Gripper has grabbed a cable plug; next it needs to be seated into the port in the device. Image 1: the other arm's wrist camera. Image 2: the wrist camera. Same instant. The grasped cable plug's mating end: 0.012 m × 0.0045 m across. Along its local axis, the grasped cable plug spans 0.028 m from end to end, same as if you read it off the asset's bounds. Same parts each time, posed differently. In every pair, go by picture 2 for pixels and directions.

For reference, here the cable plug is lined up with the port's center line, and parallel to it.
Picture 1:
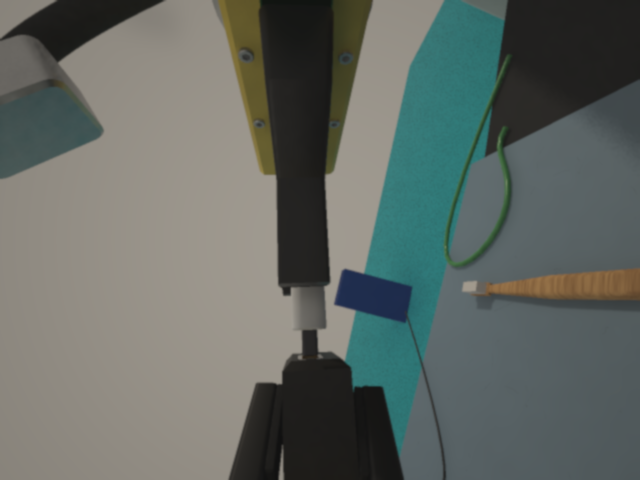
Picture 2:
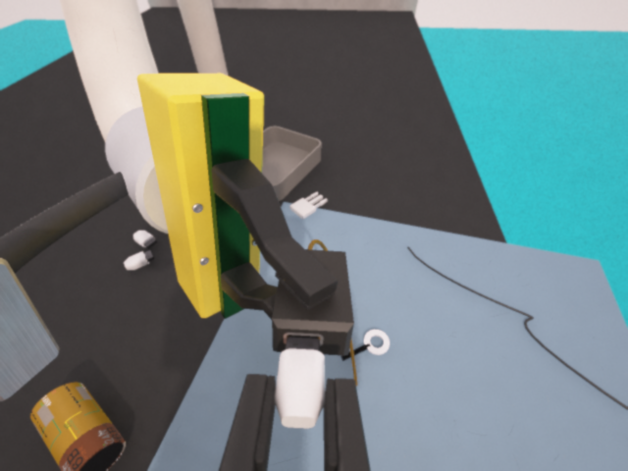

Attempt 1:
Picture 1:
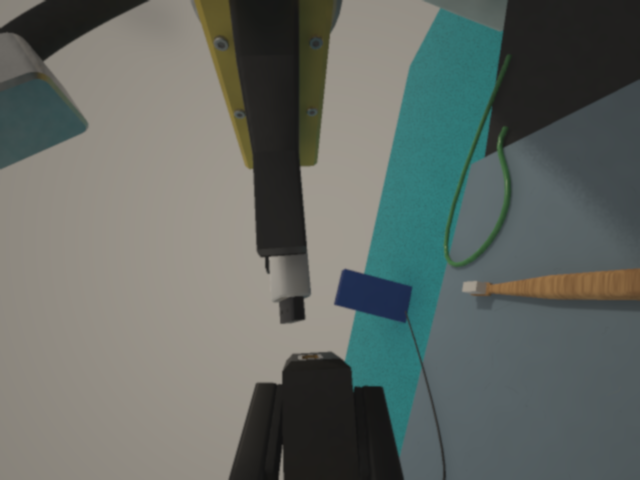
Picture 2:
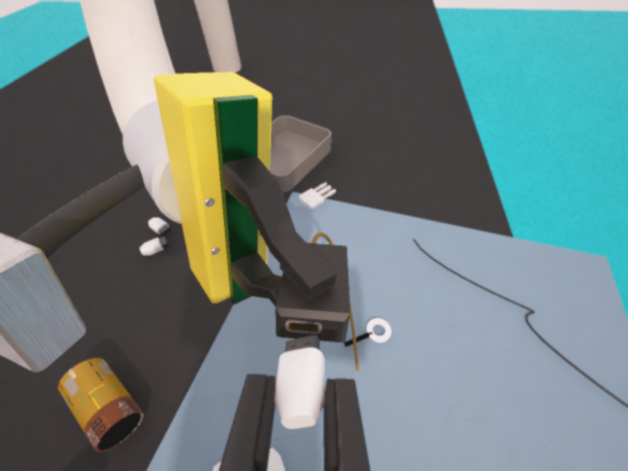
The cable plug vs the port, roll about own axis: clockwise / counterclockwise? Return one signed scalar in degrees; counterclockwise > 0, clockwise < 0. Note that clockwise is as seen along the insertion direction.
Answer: +21
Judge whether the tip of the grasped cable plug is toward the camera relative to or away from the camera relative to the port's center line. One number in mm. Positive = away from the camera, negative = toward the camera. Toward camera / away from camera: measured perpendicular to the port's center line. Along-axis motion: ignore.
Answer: -5.0
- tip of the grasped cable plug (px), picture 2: [303, 341]
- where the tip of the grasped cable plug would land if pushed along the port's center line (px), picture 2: [305, 319]

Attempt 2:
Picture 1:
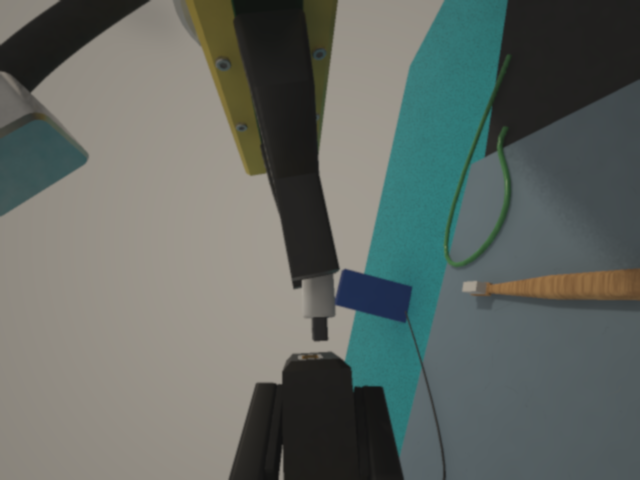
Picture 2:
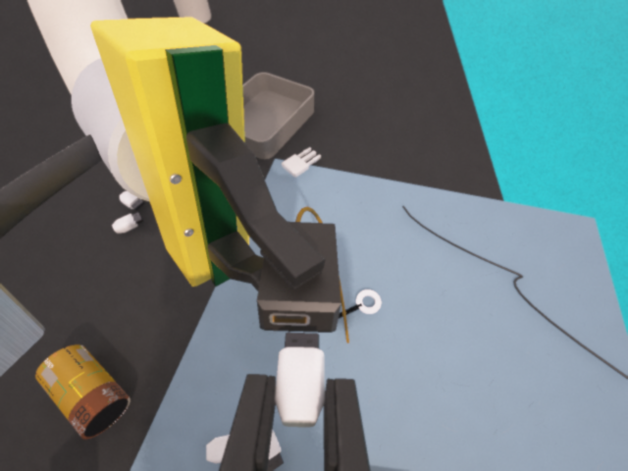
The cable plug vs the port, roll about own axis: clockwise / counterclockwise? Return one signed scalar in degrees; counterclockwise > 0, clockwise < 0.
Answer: 0
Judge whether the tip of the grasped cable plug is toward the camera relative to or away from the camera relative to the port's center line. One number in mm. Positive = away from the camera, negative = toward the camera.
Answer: +3.4
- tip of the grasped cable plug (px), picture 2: [302, 335]
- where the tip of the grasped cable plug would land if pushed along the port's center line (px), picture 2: [302, 325]

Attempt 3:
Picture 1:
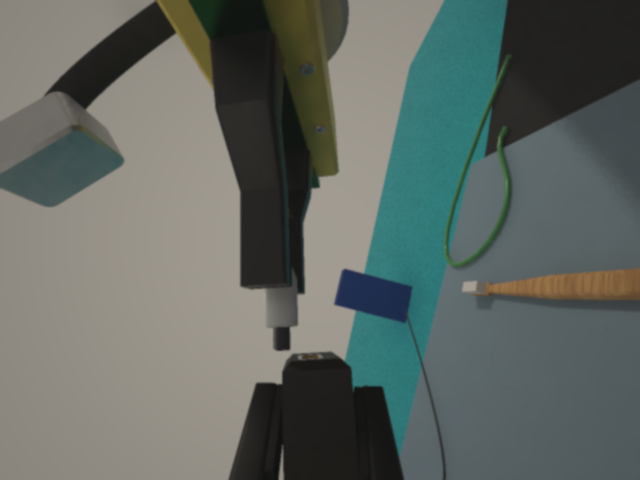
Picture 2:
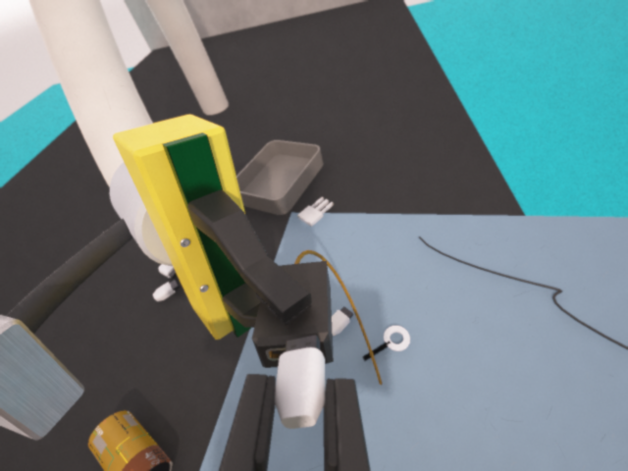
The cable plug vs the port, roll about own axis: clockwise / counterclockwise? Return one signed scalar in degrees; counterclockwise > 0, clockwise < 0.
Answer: +10
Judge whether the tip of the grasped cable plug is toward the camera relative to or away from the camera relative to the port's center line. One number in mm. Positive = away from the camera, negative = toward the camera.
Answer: -10.6
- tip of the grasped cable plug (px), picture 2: [303, 341]
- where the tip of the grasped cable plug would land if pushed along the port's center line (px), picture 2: [303, 337]

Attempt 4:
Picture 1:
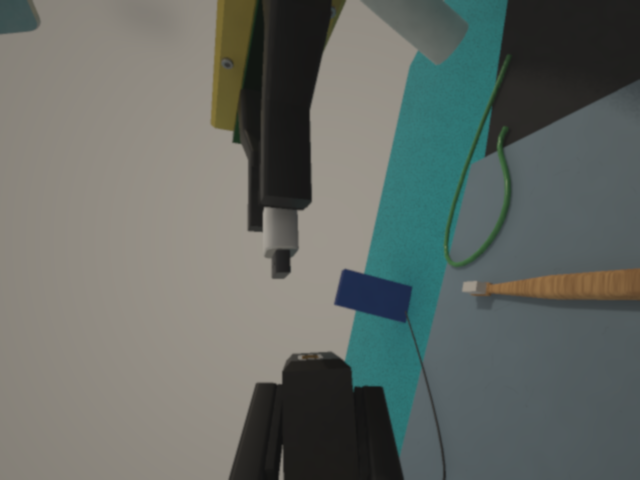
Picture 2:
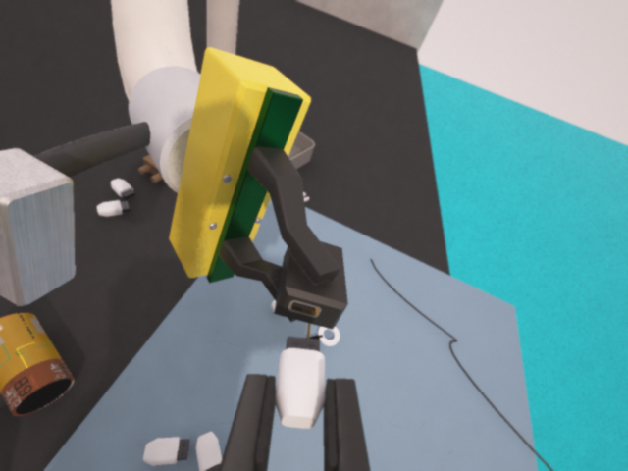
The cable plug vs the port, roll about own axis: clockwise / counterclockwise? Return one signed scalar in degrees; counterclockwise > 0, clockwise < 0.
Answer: +12
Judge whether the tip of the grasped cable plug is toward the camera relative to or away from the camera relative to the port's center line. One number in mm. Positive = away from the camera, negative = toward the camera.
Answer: -8.4
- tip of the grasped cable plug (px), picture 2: [303, 341]
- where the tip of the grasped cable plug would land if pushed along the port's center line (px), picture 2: [305, 295]
